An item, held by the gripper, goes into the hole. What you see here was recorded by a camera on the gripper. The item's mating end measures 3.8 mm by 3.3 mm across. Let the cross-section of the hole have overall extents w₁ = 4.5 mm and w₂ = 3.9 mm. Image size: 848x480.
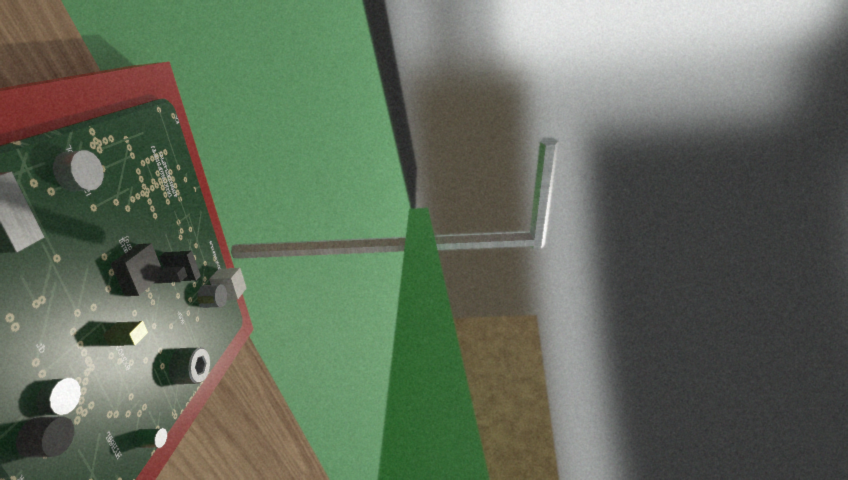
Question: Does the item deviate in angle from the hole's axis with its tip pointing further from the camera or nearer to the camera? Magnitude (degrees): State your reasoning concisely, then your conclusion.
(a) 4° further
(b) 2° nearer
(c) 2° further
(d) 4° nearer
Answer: If it were straight, the item would be seen about 62° from end-on
It's seen about 66° from end-on
Its rear end leans 66 - 62 = 4° further from the camera, so its tip points nearer to the camera
Answer: d
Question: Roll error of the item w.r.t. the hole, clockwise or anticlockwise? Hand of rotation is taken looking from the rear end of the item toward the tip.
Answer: Anticlockwise
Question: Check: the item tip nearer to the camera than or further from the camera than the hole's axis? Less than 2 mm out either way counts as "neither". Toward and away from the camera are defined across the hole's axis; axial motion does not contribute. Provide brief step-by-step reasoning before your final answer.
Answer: Tip at (233, 251), hole at (200, 365)
Gap along the axis ≈ 11.9 mm
Pushed straight in, it lands at (188, 254)
Its miss has a component of 14.5 px nearer to the camera
Scale that way ≈ 2.39 px/mm
Offset = 14.5 / 2.39 = 6.1 mm
Answer: Nearer
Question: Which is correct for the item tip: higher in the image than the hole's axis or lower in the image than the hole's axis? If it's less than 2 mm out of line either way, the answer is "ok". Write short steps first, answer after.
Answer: Tip at (233, 251), hole at (200, 365)
Gap along the axis ≈ 11.9 mm
Pushed straight in, it lands at (188, 254)
Its miss has a component of 111.9 px toward the top of the picture
Scale that way ≈ 4.04 px/mm
Offset = 111.9 / 4.04 = 27.7 mm
Answer: Higher
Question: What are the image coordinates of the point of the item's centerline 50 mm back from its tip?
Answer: (438, 242)
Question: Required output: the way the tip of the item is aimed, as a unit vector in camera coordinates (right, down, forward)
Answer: [-1.00, 0.04, 0.04]
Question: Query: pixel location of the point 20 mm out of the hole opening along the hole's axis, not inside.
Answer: (276, 362)
